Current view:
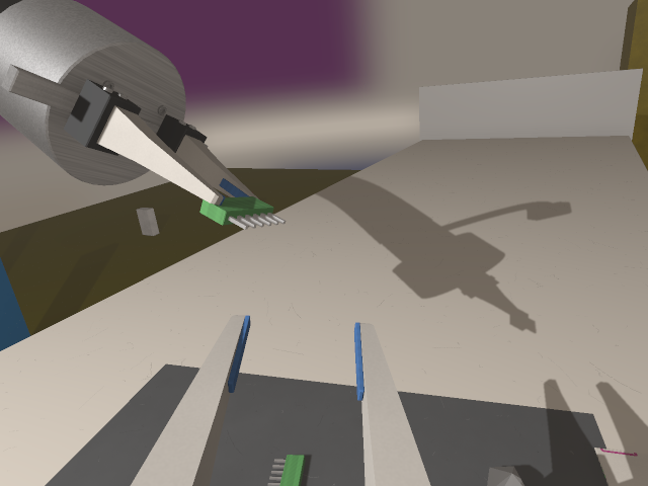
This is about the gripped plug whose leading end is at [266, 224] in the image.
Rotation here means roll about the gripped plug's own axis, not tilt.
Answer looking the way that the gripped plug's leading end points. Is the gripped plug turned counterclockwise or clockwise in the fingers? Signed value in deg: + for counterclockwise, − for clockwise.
-12
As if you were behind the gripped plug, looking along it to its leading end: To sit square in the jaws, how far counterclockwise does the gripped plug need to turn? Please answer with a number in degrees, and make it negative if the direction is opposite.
12
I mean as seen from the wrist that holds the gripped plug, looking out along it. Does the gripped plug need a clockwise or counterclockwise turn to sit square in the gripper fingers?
Counterclockwise
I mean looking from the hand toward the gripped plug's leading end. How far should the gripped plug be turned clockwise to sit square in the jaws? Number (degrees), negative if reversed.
-12
